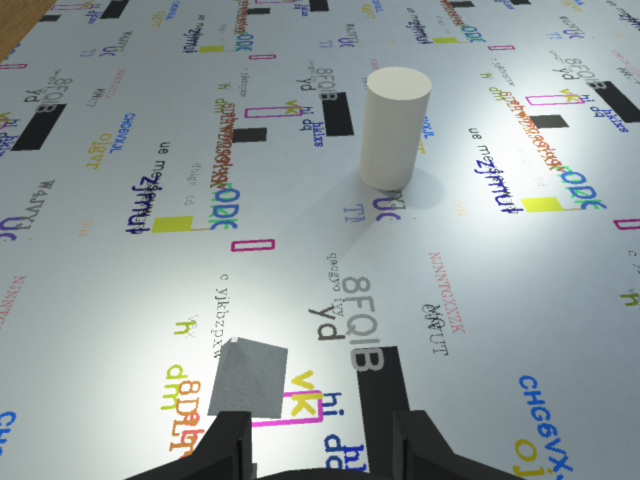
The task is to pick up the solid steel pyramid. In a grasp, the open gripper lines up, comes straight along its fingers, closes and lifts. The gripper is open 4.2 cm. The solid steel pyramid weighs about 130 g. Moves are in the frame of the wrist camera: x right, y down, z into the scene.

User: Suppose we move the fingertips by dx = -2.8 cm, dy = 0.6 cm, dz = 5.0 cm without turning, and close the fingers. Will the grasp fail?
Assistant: Yes

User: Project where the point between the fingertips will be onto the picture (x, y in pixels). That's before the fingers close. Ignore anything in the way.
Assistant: [255, 395]

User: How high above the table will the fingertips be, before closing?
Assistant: 1.2 cm
